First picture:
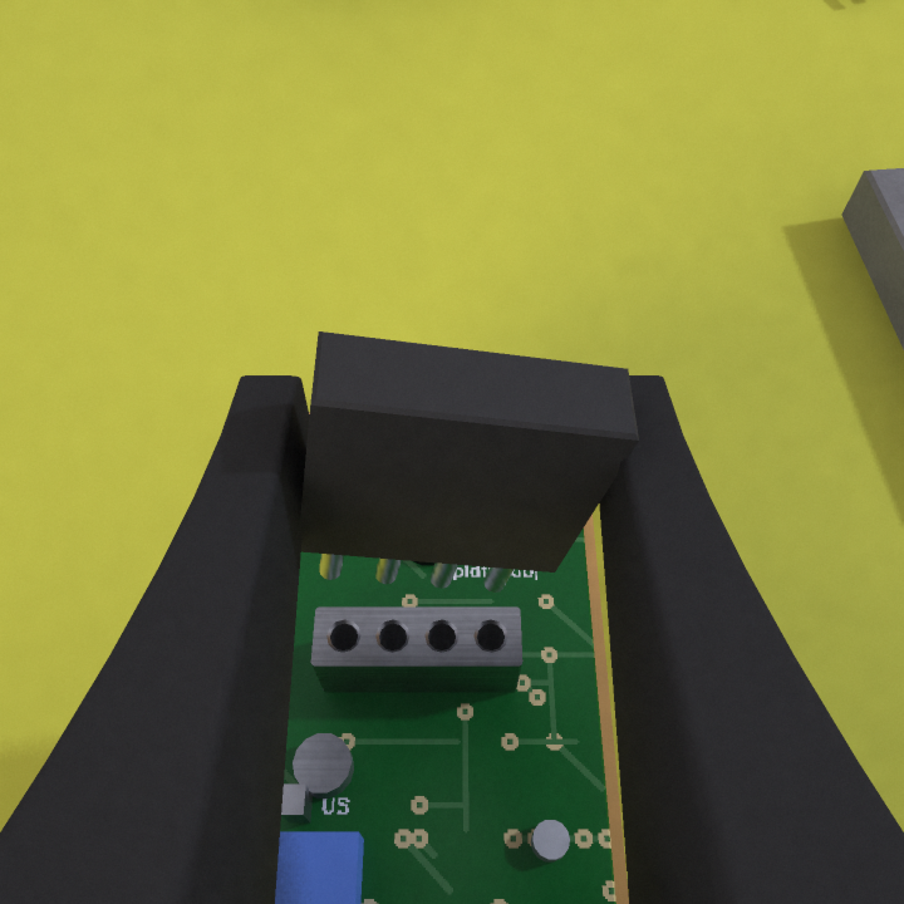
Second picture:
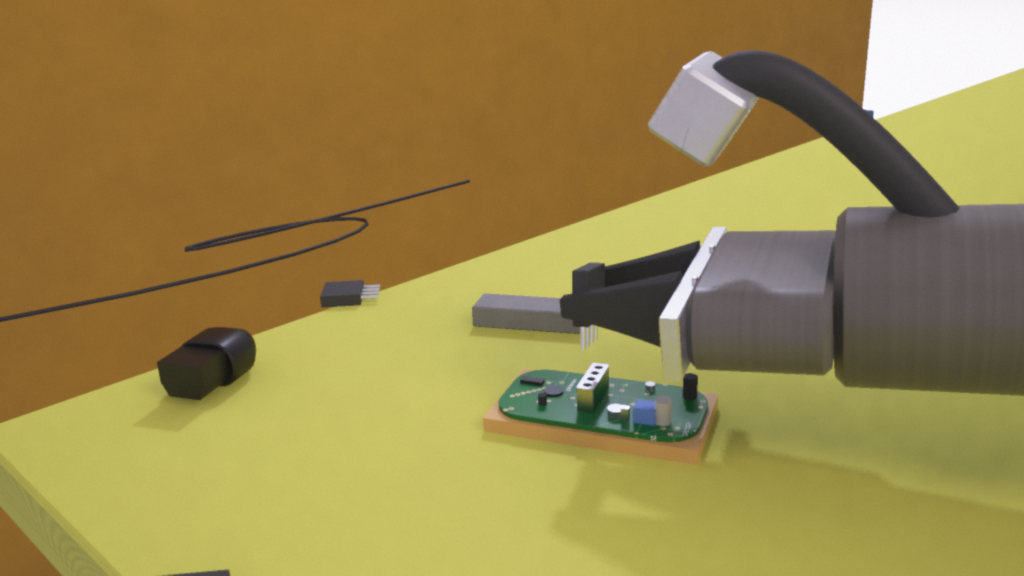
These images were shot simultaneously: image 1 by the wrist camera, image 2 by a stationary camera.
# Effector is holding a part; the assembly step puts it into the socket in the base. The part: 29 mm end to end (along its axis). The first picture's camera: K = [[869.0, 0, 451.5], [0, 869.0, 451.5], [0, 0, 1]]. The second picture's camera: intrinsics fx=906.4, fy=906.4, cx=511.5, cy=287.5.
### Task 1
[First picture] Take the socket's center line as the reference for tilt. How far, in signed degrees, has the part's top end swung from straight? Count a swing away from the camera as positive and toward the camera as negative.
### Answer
+2°
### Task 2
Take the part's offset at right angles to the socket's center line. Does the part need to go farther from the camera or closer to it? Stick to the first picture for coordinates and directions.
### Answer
Closer to the camera, by 1.3 mm.
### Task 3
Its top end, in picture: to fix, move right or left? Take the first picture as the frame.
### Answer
left
